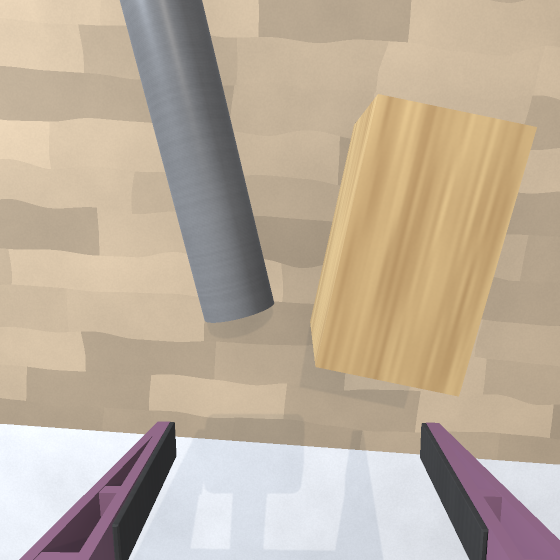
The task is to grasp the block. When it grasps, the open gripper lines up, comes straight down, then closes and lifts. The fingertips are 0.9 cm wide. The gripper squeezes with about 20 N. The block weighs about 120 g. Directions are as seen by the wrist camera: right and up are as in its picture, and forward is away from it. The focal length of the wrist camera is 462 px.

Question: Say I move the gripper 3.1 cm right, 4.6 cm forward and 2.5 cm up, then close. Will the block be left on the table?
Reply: No.
